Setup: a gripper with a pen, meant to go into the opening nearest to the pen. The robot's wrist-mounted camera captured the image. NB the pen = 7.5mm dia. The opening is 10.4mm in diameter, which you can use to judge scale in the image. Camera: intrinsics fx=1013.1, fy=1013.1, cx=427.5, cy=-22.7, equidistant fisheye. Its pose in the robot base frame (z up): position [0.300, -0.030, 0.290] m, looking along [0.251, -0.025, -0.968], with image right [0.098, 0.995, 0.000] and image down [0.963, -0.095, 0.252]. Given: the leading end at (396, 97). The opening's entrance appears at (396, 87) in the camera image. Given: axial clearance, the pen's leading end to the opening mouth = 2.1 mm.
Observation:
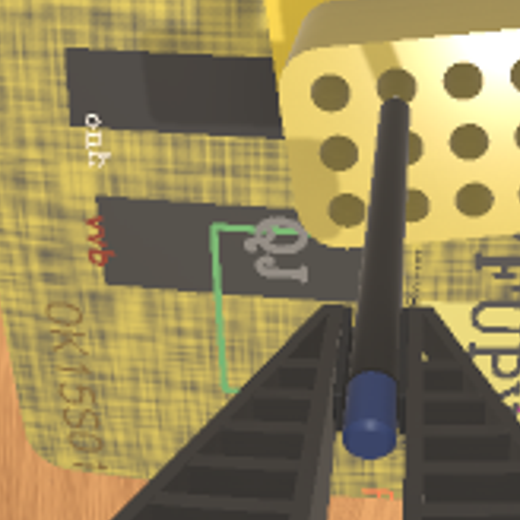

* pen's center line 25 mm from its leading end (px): (392, 137)
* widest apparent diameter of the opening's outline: 41 px
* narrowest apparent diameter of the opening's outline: 38 px
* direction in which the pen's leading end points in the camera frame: [0.00, -0.25, 0.97]
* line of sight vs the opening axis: 20.9 degrees
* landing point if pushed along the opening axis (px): (396, 94)
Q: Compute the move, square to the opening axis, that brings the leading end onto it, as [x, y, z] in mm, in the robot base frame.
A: [-1.8, 0.3, 0.0]
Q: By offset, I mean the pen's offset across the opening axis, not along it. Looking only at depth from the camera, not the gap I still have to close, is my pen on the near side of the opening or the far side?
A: It's on the far side.
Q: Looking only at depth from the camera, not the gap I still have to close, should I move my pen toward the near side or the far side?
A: Toward the near side.
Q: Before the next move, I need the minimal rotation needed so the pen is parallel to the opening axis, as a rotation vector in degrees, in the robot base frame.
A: [0, 0, 0]
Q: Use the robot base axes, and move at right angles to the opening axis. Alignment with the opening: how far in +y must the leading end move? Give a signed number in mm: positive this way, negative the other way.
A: 0
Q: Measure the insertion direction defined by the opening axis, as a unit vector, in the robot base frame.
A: [0.00, 0.00, -1.00]
